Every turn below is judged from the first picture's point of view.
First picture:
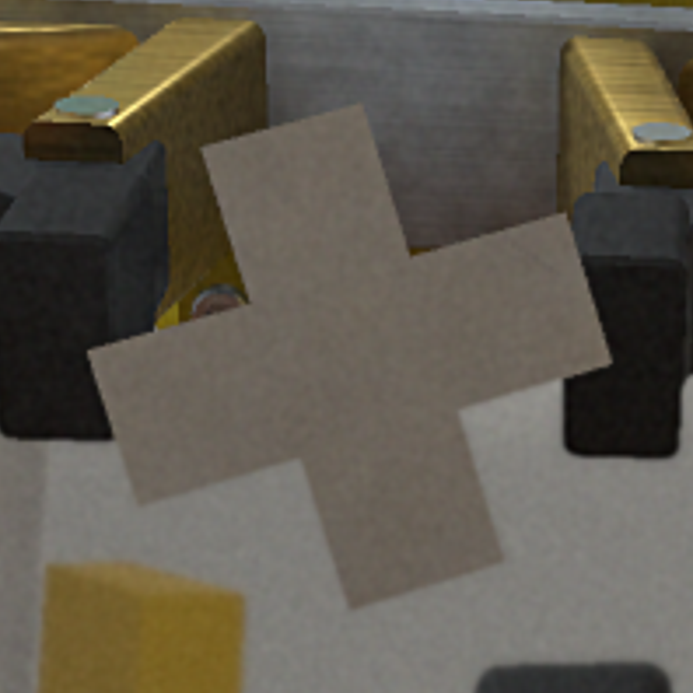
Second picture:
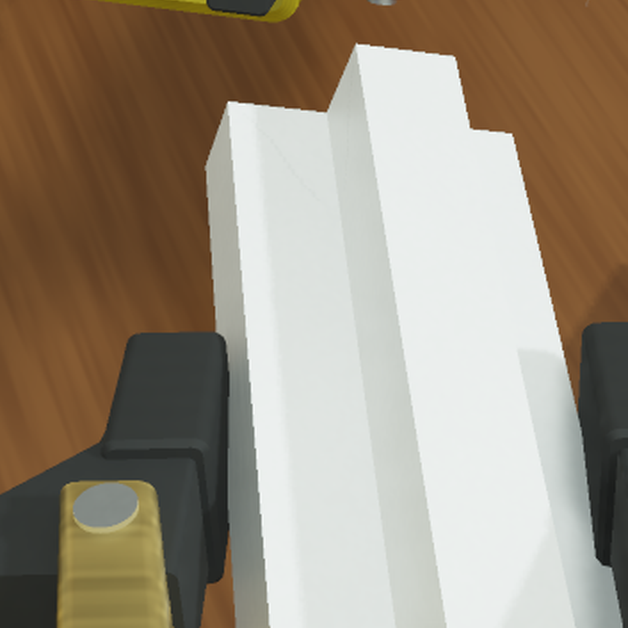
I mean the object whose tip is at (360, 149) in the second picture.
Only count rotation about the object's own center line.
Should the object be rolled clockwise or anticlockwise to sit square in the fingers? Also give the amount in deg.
Clockwise, 19°
